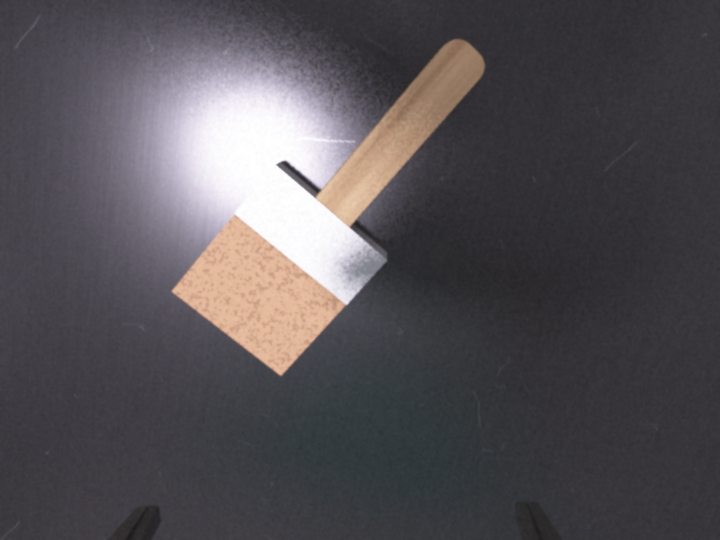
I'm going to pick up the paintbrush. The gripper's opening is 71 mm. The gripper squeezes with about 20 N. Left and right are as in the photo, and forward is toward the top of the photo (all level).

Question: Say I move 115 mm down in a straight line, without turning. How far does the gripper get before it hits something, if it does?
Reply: All the way
